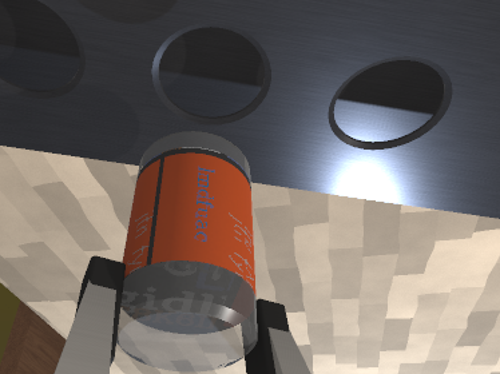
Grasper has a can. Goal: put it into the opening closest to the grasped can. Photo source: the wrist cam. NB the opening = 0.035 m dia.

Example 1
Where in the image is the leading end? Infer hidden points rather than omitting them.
(194, 171)
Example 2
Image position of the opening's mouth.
(211, 79)
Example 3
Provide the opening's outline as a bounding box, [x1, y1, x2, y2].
[158, 29, 264, 120]
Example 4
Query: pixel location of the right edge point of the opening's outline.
(264, 83)
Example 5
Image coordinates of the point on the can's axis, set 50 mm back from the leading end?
(185, 313)
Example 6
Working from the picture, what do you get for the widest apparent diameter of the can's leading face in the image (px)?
97 px
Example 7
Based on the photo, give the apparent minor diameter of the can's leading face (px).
72 px
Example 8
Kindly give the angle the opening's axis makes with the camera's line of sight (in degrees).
36 degrees
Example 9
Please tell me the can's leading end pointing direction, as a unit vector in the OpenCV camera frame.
[0.04, -0.77, 0.63]
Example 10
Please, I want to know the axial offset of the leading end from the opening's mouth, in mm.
31 mm
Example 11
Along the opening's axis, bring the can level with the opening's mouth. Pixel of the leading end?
(200, 104)
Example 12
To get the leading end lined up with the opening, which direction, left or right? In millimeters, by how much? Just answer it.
Right, 3 mm
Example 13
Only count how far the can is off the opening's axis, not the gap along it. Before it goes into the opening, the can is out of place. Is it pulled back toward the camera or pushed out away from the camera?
Pushed out
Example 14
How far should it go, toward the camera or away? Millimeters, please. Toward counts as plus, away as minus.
+11 mm
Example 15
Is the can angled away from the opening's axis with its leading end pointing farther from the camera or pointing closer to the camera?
Farther
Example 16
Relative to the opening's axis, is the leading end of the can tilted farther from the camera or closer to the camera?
Farther
